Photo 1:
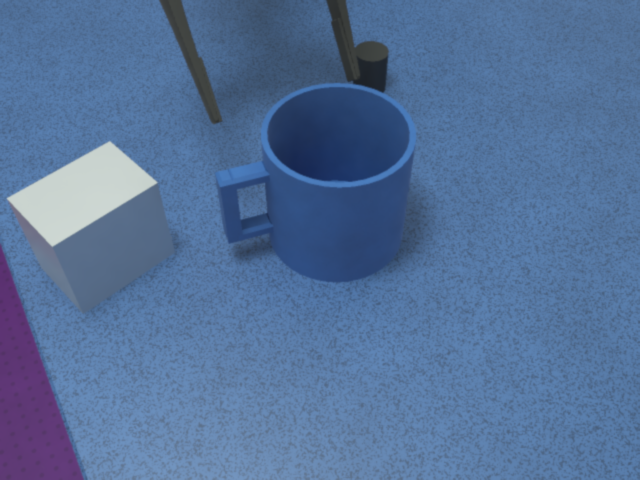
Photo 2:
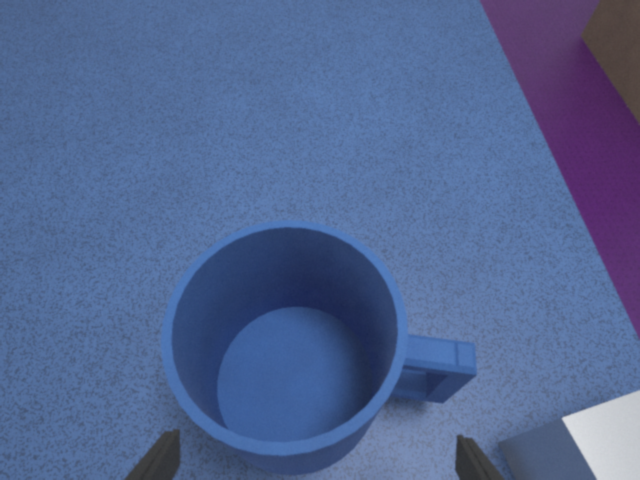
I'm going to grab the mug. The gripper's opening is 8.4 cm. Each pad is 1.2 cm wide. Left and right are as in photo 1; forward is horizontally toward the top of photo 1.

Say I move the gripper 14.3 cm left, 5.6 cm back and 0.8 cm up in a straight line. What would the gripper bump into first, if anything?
The mug
